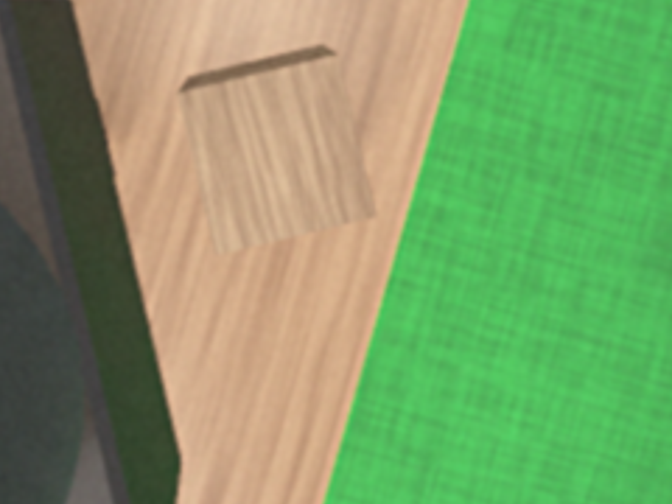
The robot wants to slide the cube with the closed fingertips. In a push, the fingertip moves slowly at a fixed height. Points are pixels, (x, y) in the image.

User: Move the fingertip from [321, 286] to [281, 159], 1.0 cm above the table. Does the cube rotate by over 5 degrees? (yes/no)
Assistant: no
